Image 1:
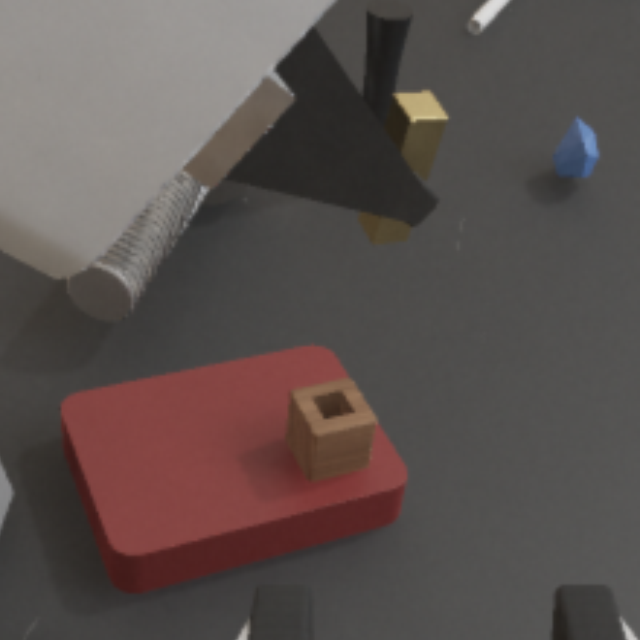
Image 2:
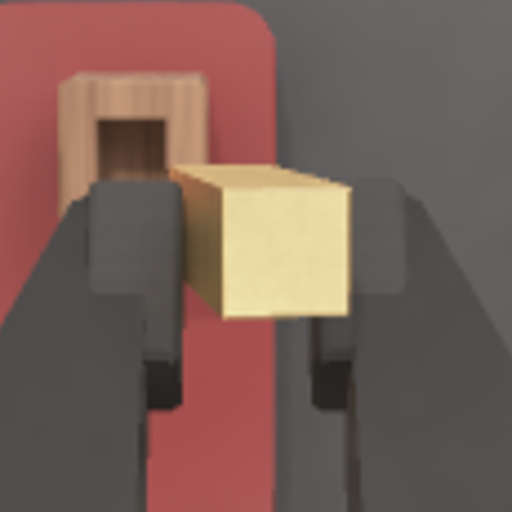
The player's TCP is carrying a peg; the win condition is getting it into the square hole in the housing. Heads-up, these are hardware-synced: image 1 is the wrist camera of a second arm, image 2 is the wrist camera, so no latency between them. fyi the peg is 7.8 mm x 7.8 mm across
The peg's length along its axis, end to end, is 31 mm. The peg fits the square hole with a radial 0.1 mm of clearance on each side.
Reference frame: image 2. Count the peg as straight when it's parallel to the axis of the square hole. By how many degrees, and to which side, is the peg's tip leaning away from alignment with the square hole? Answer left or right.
8.1 degrees, left
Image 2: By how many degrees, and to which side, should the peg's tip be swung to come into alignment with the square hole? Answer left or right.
8.1 degrees, right
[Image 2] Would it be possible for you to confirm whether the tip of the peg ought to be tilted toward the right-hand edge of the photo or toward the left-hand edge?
It ought to be tilted toward the right-hand edge.
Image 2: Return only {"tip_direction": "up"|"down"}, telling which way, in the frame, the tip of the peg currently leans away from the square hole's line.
{"tip_direction": "down"}
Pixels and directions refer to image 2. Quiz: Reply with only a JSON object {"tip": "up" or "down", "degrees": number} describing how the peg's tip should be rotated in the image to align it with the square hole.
{"tip": "up", "degrees": 3.1}
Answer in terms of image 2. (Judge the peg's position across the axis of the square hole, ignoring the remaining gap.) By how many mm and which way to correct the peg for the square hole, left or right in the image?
10.1 mm left
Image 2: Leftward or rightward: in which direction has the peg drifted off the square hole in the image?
Rightward
